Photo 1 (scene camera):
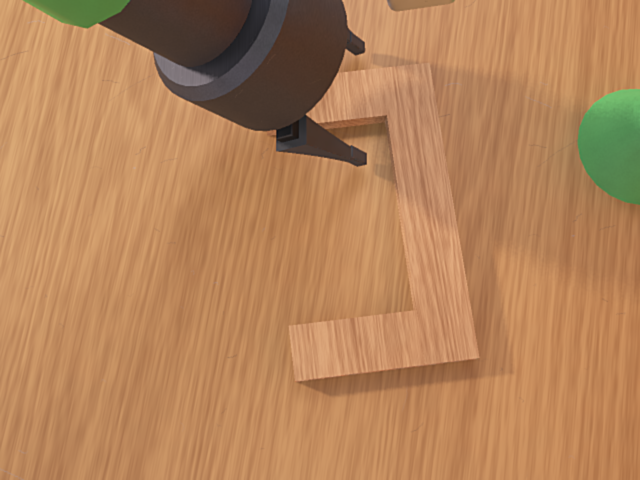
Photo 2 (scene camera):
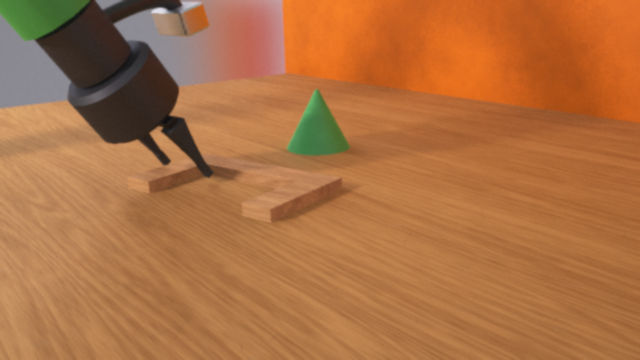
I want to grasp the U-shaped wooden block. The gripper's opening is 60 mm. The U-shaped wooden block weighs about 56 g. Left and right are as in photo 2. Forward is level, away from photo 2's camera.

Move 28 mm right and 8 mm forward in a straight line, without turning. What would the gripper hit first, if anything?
The U-shaped wooden block
